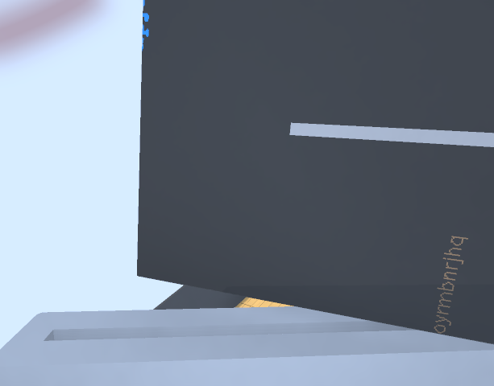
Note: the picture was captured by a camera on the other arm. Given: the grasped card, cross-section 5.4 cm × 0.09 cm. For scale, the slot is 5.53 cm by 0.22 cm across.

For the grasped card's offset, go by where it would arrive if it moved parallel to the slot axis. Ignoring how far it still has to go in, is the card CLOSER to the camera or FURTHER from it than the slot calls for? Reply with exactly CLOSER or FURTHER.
FURTHER
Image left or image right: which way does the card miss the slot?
Image right
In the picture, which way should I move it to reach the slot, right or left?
left
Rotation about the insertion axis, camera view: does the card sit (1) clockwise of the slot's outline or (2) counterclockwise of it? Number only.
1
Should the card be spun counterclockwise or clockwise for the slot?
Counterclockwise
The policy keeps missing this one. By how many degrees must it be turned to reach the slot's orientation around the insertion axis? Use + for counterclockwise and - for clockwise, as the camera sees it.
18°
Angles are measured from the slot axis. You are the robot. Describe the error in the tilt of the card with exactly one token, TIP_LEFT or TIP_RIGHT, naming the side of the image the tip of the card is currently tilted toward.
TIP_LEFT
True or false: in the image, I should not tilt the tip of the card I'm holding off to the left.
True
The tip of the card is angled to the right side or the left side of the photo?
It is angled to the left side.
